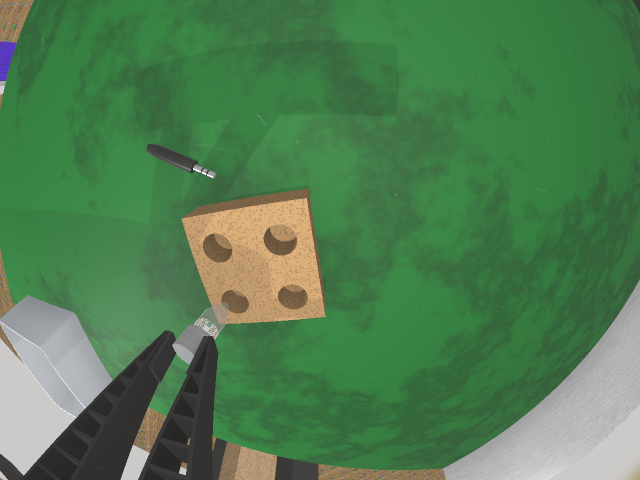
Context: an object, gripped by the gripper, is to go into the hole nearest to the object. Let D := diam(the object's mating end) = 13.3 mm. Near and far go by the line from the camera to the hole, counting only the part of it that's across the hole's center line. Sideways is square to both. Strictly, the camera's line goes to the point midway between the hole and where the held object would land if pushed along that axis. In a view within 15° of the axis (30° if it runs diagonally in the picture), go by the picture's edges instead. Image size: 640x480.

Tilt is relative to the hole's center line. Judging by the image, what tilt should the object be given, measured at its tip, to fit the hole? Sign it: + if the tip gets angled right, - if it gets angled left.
-10°

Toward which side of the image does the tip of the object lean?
Right

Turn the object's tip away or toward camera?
away

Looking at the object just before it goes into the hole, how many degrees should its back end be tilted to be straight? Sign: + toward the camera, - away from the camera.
+12°

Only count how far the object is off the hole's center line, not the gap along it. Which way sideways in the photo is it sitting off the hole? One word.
left

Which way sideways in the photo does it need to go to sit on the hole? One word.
right

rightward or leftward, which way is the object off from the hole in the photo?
leftward
